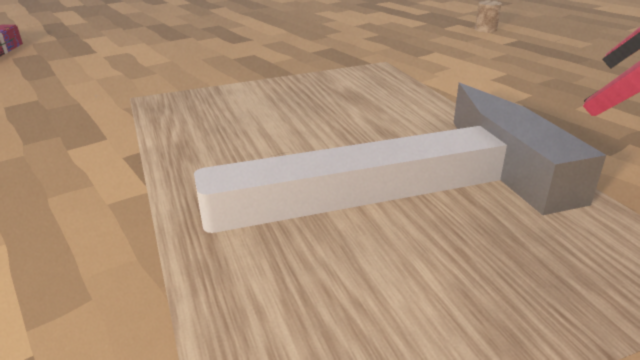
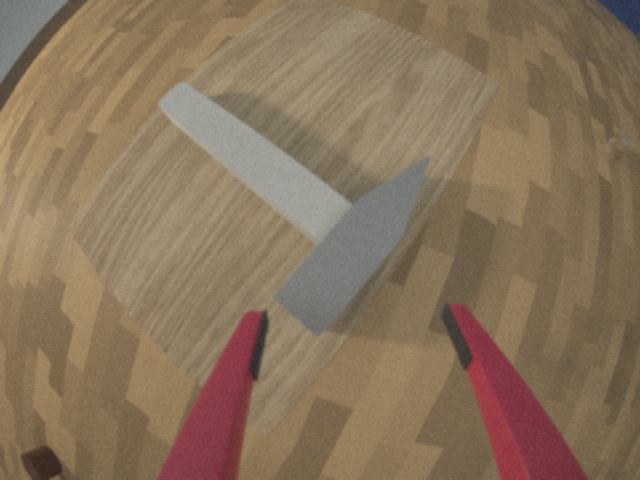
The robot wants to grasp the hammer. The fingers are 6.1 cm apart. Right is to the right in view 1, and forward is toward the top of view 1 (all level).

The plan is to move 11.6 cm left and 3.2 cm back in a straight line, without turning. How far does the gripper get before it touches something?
All the way
